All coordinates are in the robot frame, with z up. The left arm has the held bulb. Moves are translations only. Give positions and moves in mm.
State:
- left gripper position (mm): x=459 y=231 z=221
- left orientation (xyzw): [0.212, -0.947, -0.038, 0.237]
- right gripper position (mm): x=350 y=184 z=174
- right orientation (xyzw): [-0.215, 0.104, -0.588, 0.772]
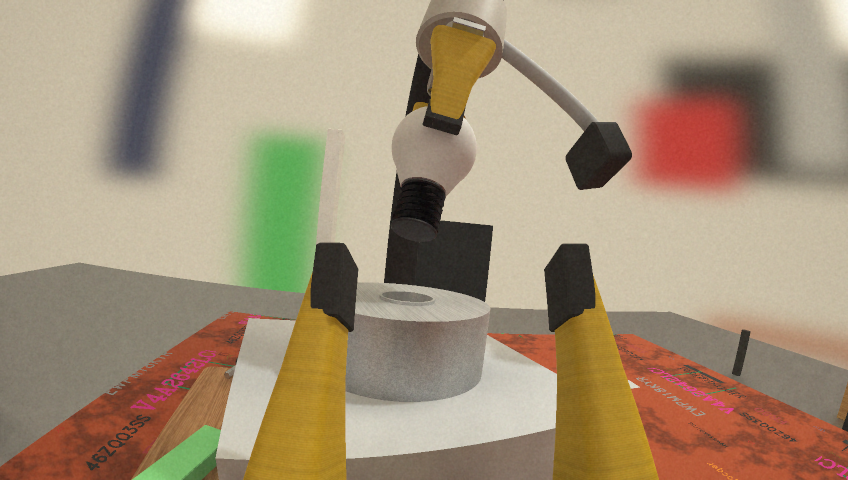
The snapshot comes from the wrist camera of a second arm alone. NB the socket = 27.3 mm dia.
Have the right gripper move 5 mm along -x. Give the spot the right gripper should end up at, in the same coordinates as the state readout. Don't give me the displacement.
x=345 y=184 z=174
